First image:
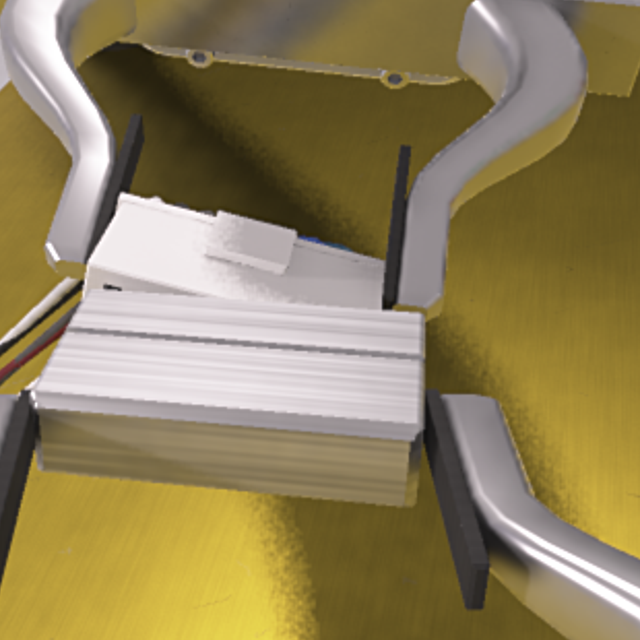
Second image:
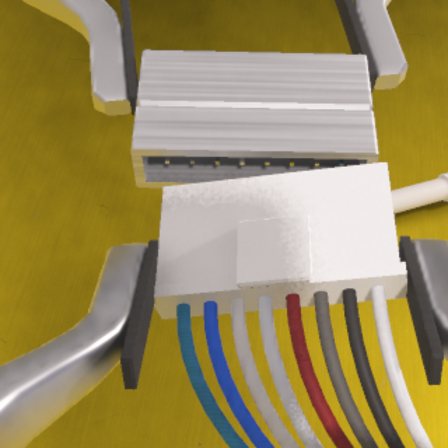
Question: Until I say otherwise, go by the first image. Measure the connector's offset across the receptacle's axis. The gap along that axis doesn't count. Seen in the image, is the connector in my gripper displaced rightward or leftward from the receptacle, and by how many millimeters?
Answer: Leftward, 3 mm
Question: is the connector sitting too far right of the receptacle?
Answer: no
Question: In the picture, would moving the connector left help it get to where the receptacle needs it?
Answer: No
